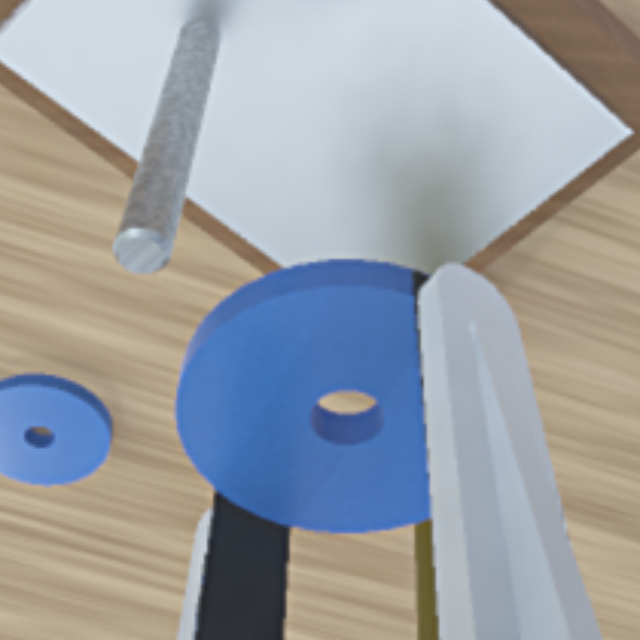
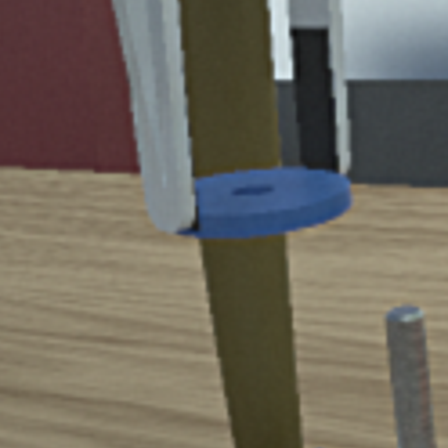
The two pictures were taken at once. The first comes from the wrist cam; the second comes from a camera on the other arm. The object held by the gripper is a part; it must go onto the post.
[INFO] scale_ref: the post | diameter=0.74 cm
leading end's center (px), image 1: (347, 387)
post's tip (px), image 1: (140, 255)
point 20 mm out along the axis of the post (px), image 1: (106, 381)
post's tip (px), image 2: (403, 310)
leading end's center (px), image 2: (255, 212)
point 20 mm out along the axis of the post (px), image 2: (394, 205)
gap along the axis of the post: 20.0 mm
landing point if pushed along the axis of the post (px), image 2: (267, 315)
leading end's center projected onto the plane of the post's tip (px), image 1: (347, 260)

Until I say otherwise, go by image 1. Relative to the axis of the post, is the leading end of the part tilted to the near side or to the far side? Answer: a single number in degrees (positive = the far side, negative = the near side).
0
